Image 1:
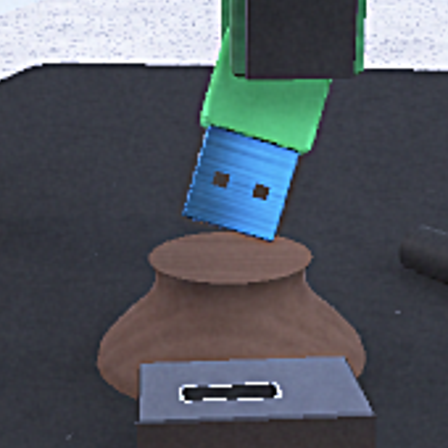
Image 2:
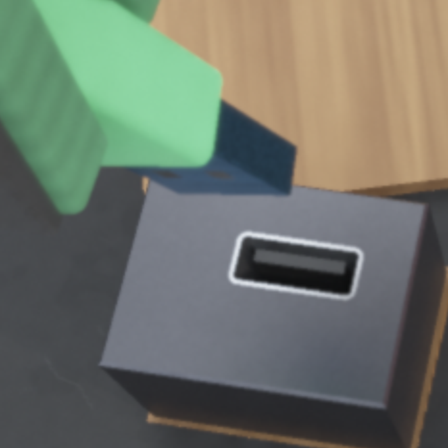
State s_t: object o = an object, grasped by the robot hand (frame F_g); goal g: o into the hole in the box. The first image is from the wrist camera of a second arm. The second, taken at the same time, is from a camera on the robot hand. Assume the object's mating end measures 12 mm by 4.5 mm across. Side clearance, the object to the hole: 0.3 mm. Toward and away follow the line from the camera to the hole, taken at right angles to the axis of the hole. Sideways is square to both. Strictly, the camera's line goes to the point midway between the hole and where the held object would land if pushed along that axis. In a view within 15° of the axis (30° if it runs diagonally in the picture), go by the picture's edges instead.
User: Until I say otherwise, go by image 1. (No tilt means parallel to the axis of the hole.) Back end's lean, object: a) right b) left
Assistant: a
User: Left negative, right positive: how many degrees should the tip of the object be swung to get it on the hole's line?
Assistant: 17.2°
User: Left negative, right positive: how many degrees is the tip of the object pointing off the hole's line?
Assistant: -17.2°
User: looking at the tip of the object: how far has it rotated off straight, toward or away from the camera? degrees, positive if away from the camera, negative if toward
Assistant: -13.1°
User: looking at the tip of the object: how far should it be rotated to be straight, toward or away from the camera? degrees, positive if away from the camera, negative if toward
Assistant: +13.1°
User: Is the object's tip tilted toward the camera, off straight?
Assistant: Yes.
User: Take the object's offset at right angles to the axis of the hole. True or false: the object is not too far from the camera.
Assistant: False
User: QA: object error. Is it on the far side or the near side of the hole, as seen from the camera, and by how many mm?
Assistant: Far side, 1.1 mm
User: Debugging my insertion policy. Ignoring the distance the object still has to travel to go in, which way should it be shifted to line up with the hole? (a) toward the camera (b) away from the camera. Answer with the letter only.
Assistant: a
